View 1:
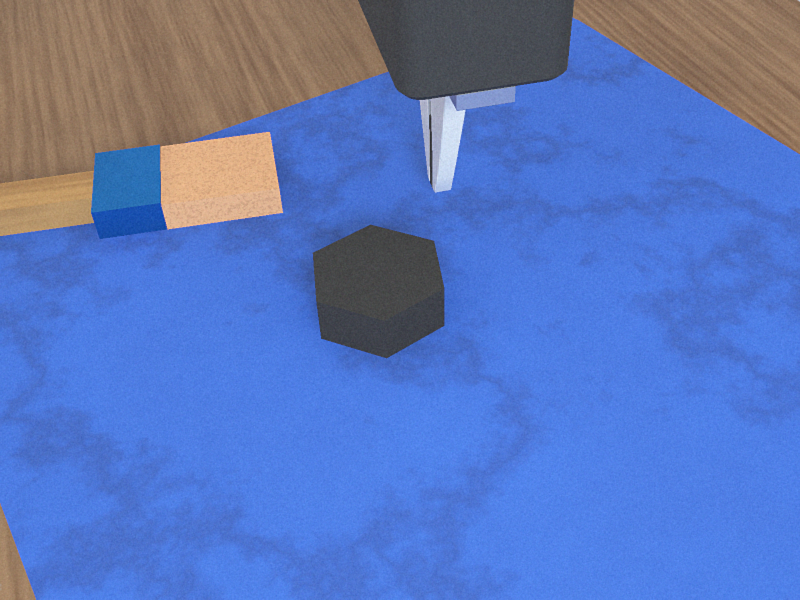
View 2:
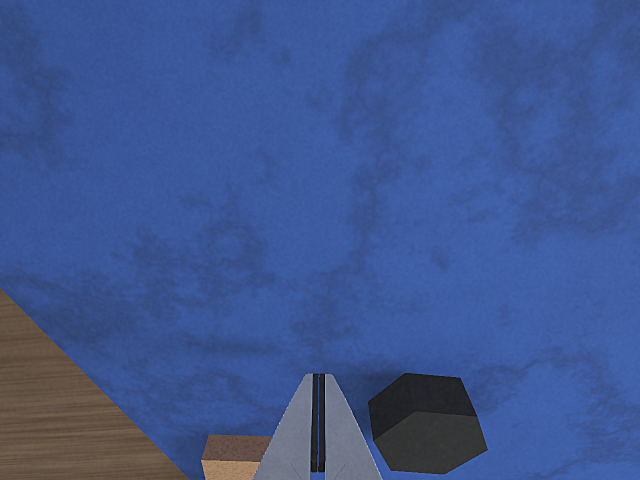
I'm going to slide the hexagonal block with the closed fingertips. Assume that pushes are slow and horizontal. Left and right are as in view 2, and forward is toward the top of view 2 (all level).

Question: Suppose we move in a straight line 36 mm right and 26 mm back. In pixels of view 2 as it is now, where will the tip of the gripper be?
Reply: (404, 421)

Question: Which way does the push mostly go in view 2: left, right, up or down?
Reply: right

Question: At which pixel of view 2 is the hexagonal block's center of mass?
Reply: (425, 424)

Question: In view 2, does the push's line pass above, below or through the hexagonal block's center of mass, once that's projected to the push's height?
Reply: Through it

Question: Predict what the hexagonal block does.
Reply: It slides along with almost no turn.
